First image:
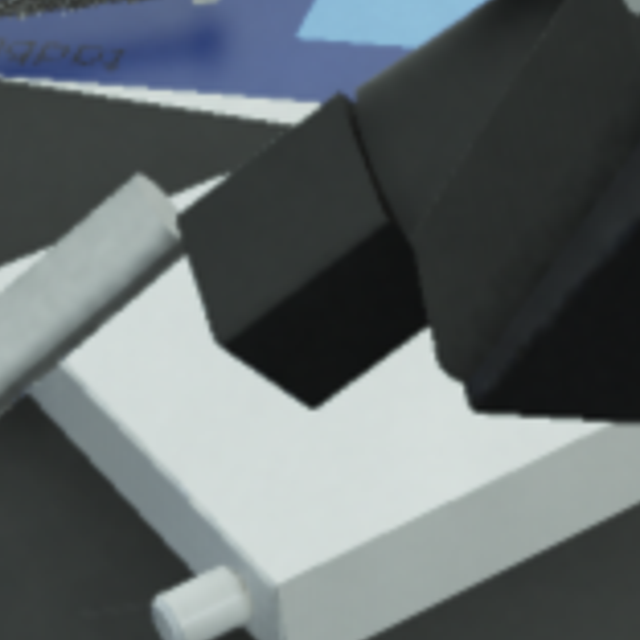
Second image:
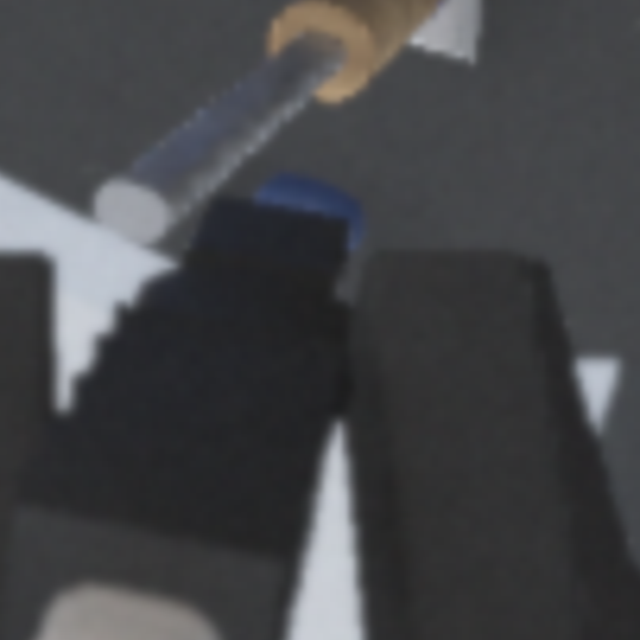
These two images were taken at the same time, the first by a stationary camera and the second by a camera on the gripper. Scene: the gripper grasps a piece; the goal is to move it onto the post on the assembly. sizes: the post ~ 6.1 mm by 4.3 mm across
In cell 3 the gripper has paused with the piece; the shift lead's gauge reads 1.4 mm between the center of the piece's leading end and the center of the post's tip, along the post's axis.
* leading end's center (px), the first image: (242, 315)
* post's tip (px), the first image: (166, 211)
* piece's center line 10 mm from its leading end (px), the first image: (381, 211)
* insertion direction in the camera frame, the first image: [-0.77, 0.64, 0.08]
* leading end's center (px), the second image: (274, 260)
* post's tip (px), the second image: (131, 212)
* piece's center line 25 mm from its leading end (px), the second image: (225, 392)
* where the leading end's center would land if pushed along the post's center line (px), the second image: (278, 255)
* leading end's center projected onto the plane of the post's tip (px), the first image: (224, 331)

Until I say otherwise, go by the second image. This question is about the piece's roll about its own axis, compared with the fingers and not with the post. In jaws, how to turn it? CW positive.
-7.0°

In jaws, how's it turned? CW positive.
+7.0°

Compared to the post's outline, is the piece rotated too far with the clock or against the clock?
against

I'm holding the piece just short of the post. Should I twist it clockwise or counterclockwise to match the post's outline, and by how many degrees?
Clockwise, 4.7 degrees.

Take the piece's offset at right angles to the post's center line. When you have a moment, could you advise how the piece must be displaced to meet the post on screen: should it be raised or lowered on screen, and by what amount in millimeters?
Raised, 2 mm

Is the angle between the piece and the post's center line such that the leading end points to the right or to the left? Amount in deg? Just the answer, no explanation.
6.9° left

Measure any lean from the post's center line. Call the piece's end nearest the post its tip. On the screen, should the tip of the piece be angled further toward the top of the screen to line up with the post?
No

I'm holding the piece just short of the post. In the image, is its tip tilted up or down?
Up

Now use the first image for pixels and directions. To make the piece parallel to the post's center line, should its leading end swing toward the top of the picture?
no

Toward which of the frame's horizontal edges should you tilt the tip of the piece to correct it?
Toward the bottom edge
